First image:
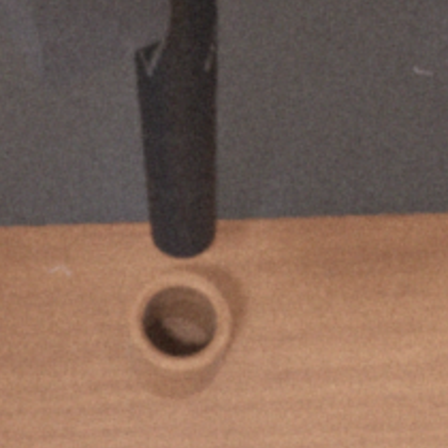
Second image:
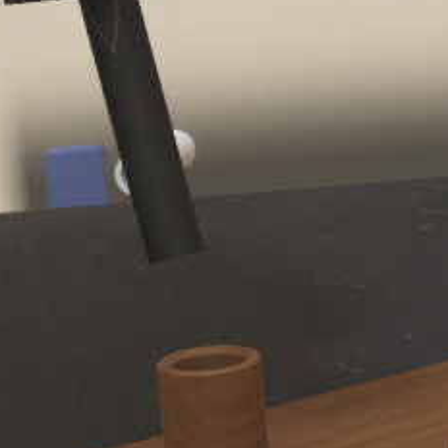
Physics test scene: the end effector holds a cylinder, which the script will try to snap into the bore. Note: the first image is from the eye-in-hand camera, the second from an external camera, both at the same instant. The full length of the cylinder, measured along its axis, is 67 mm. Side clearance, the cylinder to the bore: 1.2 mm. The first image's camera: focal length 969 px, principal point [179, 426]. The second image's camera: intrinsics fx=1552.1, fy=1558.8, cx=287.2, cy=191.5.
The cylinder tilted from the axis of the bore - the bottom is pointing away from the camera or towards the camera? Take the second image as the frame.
towards
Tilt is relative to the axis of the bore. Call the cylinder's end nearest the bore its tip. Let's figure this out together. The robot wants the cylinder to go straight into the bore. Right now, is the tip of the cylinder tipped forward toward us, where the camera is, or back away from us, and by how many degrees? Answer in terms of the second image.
Forward toward us, 9.7 degrees.
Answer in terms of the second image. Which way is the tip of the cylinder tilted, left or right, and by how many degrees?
Right, 9.5 degrees
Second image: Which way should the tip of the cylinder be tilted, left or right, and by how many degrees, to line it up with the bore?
Left, 9.5 degrees
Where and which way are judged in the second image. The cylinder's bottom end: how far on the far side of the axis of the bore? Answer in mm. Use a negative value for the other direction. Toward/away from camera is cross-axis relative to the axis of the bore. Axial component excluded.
6.2
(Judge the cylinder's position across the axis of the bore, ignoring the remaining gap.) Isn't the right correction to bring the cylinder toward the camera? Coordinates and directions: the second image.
Yes
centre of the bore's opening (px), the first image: [180, 319]
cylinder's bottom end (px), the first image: [183, 232]
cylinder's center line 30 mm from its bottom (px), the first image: [175, 49]
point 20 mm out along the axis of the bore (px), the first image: [189, 264]
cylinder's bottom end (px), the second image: [176, 257]
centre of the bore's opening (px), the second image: [208, 358]
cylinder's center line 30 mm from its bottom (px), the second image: [122, 54]
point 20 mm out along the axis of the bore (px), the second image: [195, 218]
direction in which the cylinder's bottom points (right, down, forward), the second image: [0.26, 0.97, 0.00]
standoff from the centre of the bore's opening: 13.6 mm
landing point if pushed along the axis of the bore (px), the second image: [185, 349]
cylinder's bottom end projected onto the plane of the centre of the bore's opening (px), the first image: [177, 272]
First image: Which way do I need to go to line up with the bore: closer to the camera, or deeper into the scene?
Closer to the camera.
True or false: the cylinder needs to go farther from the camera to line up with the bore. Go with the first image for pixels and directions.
False
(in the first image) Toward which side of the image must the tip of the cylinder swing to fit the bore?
Left
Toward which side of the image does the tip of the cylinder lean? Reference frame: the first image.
Right
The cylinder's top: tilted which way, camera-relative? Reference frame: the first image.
Away from the camera.
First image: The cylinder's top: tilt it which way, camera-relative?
Toward the camera.
